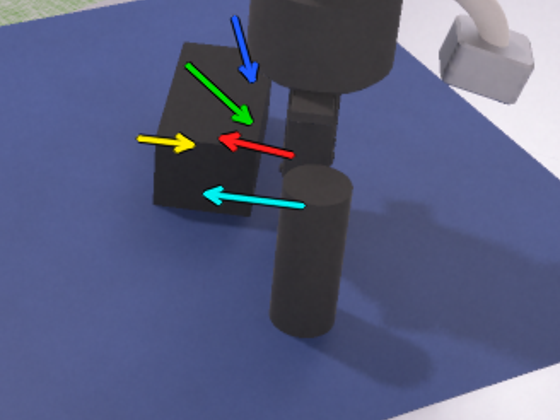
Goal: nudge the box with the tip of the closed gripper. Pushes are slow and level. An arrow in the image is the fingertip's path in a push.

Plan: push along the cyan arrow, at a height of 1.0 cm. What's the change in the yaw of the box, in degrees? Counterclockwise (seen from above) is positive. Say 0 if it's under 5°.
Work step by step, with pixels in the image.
The push goes from (302, 205) to (206, 193).
In the image, it goes mostly left.
The center of mass is at (215, 125). Projected to the push's height, it's at (214, 143).
The push's line passes below the center of mass.
Pushing left, below the center of mass, turns it clockwise.
Answer: -32
